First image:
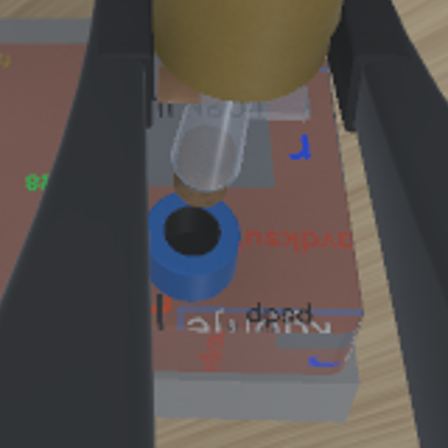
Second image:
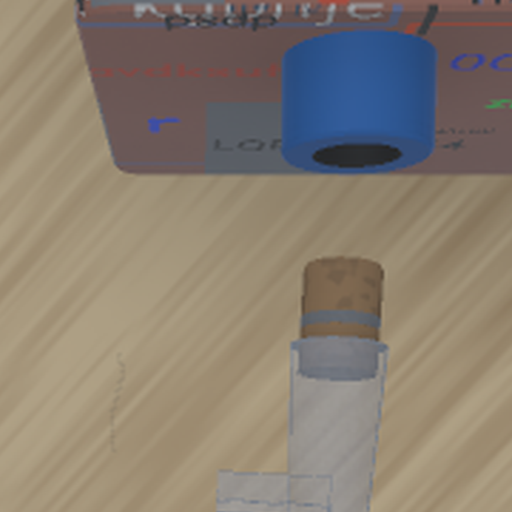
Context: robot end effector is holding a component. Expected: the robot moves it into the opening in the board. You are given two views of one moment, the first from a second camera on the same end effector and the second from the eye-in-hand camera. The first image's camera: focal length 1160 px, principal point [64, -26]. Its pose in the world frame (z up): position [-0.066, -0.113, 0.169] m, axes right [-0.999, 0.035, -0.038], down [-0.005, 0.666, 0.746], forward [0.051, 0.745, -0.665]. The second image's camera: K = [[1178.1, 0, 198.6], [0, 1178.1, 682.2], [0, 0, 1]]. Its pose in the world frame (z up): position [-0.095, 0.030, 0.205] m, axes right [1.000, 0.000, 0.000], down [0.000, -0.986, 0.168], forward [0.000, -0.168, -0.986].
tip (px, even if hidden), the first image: [200, 184]
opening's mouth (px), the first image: [192, 230]
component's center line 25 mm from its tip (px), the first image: [218, 106]
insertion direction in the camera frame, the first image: [0.04, 0.67, 0.75]
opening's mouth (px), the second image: [356, 155]
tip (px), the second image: [343, 267]
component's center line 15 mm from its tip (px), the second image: [335, 403]
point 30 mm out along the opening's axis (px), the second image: [350, 439]
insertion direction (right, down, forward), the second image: [0.00, -0.99, -0.17]
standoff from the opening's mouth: 1.11 cm
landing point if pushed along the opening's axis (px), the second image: [345, 161]
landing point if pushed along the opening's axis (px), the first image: [196, 218]

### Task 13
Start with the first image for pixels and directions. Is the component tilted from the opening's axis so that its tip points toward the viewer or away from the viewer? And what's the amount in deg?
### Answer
4° away

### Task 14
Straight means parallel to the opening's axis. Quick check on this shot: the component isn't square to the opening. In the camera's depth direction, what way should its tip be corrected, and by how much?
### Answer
Toward the camera, 4°

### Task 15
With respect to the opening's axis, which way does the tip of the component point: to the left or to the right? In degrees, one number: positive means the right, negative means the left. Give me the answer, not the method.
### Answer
-4

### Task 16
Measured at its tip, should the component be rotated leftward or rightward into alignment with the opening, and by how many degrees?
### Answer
Rightward, 4°

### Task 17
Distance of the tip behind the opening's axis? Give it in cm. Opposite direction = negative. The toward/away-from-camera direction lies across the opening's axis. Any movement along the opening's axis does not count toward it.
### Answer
0.25

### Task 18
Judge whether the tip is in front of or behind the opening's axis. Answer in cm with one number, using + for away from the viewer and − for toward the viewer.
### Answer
0.25

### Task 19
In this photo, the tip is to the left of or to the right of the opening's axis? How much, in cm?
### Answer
0.06 cm right

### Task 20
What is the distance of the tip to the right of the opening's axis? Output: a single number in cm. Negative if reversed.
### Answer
0.06
